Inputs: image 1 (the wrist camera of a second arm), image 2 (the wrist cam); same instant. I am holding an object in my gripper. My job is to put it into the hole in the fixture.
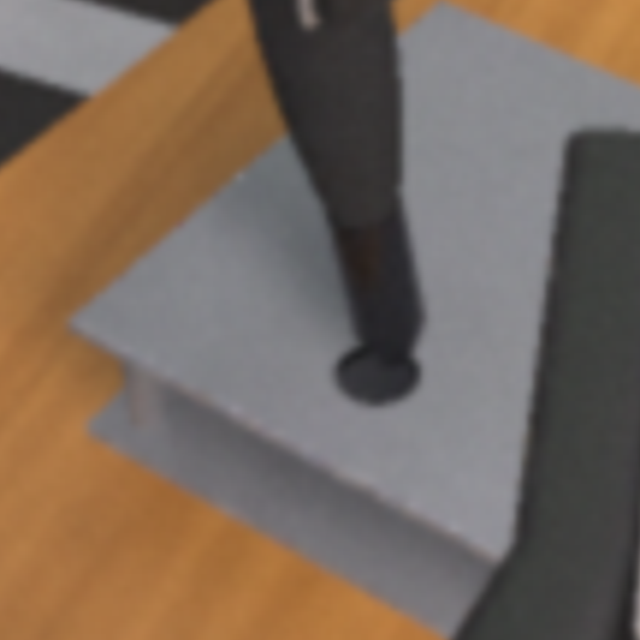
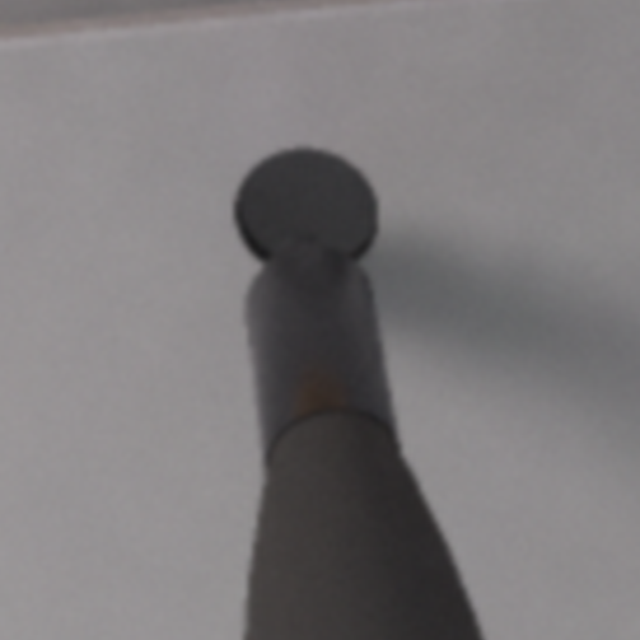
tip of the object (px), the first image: (395,355)
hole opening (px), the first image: (377,373)
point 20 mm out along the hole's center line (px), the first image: (371,240)
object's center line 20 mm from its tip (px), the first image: (364,208)
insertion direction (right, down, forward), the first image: [0.01, 0.71, 0.71]
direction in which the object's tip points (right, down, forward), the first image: [0.15, 0.78, 0.61]
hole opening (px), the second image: (306,215)
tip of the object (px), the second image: (302,260)
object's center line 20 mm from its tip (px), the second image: (332,459)
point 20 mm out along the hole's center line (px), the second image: (274,416)
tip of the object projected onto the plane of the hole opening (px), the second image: (303,252)
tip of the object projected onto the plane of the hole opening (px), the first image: (396,361)
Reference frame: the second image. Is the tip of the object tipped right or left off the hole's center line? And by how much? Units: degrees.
left, 10.8°
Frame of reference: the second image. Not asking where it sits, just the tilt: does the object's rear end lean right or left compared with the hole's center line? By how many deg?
right, 10.8°
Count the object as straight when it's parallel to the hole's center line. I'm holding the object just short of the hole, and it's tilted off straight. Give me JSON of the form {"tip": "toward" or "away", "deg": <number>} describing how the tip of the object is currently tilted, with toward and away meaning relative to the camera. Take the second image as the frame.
{"tip": "away", "deg": 1.8}
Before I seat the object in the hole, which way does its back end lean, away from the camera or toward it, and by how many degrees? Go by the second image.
Toward the camera, by 1.8 degrees.
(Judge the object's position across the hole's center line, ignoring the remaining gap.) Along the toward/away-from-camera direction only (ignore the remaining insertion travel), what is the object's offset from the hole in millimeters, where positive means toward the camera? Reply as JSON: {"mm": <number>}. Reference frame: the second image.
{"mm": -2.8}
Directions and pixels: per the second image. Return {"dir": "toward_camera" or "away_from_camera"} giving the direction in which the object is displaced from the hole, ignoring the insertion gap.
{"dir": "away_from_camera"}
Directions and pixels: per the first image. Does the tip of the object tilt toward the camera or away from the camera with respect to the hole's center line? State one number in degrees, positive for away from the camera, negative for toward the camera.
-7.7
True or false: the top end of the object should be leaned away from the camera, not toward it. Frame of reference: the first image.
False
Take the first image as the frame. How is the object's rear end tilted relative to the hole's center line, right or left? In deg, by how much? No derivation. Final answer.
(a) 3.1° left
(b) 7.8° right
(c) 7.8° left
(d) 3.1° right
c
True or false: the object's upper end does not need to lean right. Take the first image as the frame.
false
